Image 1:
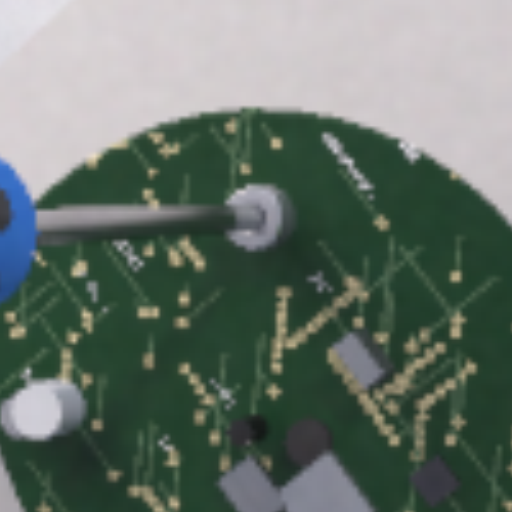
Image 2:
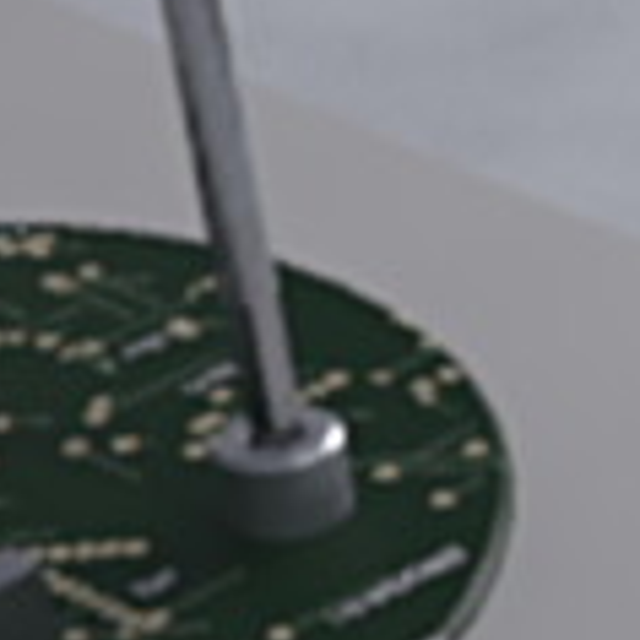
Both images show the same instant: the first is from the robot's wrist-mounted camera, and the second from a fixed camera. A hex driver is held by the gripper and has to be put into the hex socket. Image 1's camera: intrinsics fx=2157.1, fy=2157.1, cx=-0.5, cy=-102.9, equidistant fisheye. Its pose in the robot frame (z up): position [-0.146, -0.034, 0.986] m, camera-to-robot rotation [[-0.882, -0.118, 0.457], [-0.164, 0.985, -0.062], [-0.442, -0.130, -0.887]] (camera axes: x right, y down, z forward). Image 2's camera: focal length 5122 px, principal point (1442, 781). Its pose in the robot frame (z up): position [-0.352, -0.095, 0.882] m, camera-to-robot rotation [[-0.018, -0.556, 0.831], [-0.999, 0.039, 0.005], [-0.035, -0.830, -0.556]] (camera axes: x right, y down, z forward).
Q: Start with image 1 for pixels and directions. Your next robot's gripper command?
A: It's lined up and straight, so slide it straight in.
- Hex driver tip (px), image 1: (248, 219)
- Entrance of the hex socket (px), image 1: (251, 218)
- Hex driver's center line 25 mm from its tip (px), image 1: (180, 222)
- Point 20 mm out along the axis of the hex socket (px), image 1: (198, 219)
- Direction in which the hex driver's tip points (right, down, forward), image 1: [0.44, 0.12, 0.89]
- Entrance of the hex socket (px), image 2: (275, 434)
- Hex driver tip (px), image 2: (272, 421)
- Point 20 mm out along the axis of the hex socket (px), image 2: (226, 169)
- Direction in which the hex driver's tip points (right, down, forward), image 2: [0.04, 0.83, 0.56]
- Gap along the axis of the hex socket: 1 mm
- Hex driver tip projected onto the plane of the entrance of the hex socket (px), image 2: (275, 434)
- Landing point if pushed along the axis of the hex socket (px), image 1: (251, 218)
